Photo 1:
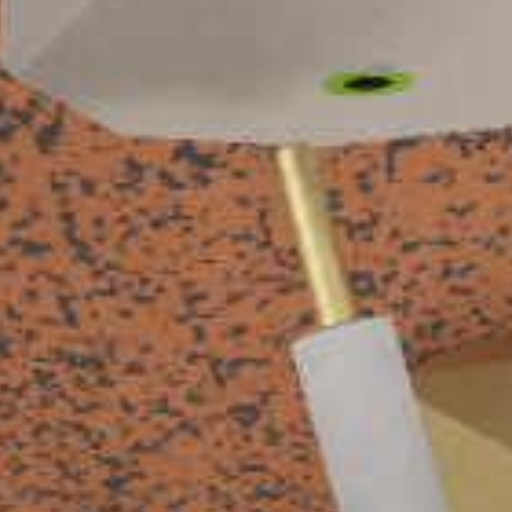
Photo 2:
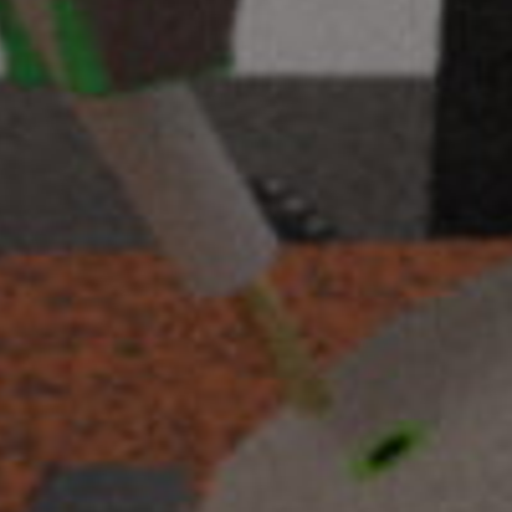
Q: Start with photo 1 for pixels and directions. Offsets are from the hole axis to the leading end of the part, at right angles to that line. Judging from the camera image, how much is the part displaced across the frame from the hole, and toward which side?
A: 7.4 mm toward the left
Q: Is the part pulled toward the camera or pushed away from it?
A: pushed
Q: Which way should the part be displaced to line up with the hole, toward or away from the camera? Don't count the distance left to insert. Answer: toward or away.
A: toward
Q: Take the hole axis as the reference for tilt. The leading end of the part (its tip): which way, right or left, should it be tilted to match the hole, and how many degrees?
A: Right, 12°
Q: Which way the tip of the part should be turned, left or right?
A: It should be turned to the right.
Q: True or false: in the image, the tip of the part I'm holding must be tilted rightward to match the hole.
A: True
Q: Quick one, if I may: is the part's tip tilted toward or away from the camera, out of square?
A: Away
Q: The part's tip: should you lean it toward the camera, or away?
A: toward
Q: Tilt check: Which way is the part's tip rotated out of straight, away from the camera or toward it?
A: The tip is rotated 2° away from the camera.
